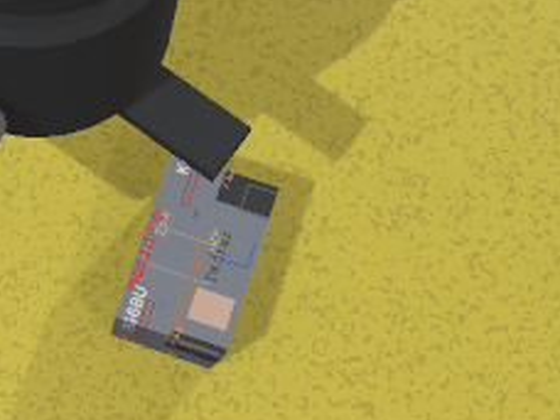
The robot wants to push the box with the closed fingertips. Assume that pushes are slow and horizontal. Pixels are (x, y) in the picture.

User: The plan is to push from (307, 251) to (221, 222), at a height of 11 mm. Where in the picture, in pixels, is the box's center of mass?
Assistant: (191, 264)

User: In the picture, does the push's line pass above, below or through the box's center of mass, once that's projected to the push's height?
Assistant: Above it

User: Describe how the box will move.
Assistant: It slides, and turns counterclockwise by about 35° (seen from above).
